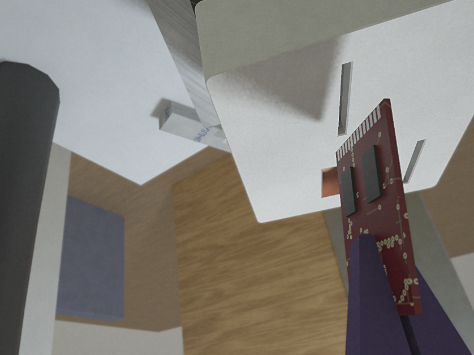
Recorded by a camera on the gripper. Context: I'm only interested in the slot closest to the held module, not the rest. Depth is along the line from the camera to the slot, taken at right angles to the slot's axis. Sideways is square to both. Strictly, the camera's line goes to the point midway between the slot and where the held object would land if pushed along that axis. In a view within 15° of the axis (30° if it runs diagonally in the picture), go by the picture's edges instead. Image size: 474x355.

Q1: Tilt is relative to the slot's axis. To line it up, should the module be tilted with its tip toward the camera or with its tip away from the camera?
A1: Tilt it 7.2° with its tip away from the camera.

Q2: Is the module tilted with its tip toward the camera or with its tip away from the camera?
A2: It's tilted 7.2° with its tip toward the camera.

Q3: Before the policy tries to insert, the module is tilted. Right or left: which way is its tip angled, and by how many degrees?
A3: Right, 11.7 degrees

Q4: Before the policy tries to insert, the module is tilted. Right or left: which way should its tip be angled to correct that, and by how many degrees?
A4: Left, 11.7 degrees

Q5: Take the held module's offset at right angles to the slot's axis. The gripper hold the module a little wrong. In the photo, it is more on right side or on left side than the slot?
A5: Right side

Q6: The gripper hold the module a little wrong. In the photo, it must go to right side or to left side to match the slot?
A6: Left side

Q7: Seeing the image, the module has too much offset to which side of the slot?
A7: The right

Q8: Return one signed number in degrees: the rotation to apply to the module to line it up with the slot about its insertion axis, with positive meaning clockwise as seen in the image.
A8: -17.8

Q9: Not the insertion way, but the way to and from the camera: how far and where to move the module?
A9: 1.7 mm farther from the camera

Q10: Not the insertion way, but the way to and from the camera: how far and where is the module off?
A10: 1.7 mm too close to the camera
